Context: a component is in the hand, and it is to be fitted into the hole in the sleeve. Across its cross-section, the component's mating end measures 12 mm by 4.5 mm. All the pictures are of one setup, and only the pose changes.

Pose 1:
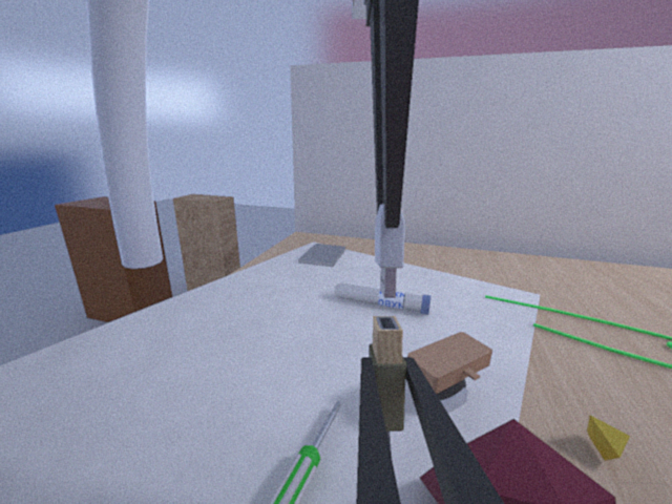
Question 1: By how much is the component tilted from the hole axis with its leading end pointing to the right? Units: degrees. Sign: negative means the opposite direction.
0
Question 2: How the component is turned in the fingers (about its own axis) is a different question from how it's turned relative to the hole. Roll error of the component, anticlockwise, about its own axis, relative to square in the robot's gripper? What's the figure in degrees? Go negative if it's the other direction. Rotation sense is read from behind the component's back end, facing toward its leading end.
0
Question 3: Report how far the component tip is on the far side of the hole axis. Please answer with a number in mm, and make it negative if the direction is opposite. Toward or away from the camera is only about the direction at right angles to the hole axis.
0
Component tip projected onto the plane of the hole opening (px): [386, 322]

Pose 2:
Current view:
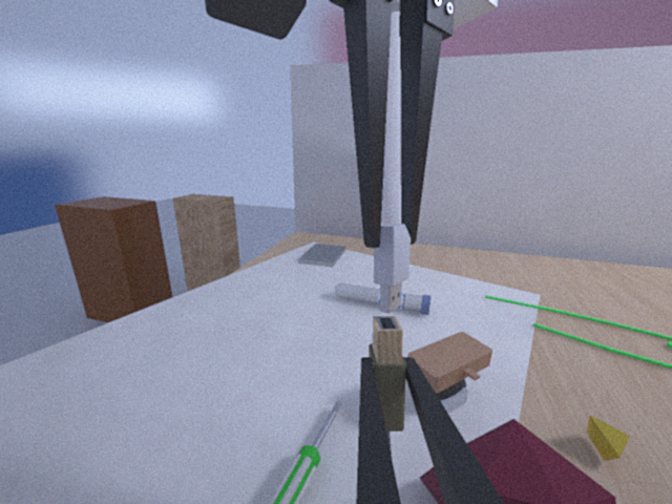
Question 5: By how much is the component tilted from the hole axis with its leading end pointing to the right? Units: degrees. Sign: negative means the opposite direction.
0
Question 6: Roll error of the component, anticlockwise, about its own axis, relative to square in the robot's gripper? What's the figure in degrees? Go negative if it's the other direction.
17
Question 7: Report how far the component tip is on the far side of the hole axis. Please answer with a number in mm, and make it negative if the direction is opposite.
8
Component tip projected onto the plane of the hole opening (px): [390, 316]

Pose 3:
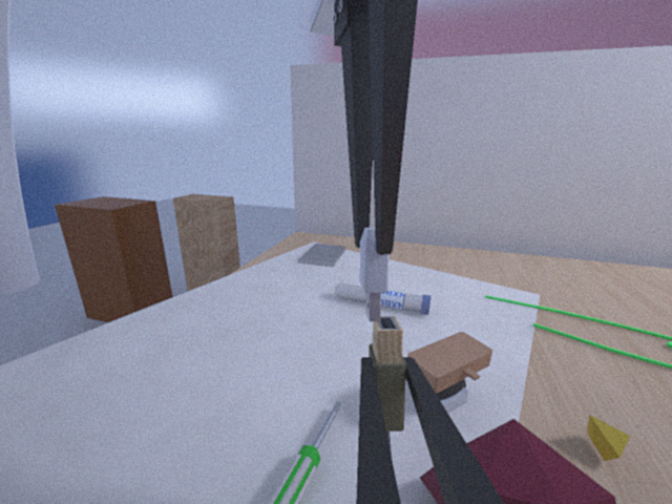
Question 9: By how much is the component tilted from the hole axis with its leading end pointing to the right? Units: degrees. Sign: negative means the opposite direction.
0
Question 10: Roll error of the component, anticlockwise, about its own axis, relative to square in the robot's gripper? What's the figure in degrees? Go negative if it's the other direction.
-15
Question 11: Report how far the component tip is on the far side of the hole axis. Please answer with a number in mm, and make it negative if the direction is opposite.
-1
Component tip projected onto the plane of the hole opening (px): [372, 323]
